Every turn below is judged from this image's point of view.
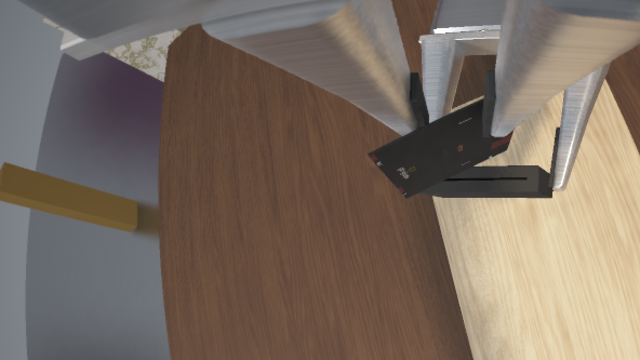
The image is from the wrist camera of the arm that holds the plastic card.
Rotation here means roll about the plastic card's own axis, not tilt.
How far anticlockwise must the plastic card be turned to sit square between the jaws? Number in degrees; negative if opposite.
-25

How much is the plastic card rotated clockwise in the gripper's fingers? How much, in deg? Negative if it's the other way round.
-25
